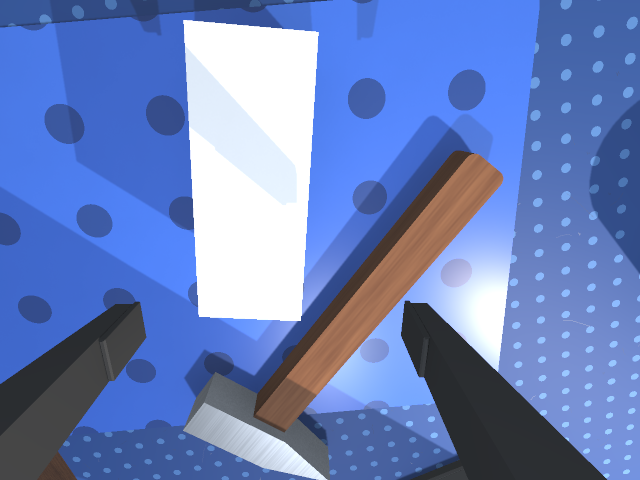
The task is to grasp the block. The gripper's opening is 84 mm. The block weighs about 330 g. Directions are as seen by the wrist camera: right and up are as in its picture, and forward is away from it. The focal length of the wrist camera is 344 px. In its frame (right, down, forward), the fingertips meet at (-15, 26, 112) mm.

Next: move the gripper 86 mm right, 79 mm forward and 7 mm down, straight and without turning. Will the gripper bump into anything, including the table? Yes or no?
Yes

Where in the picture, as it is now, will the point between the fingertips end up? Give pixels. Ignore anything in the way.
(448, 299)

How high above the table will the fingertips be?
38 mm

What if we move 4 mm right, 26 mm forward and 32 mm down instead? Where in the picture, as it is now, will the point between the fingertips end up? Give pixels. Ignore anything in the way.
(294, 382)

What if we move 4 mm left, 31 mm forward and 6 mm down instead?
(274, 315)

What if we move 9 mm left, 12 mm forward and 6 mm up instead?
(254, 295)

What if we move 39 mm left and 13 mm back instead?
(135, 329)

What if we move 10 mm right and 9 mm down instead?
(305, 344)

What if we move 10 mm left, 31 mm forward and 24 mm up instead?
(261, 243)

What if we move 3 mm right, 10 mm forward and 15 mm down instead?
(287, 355)
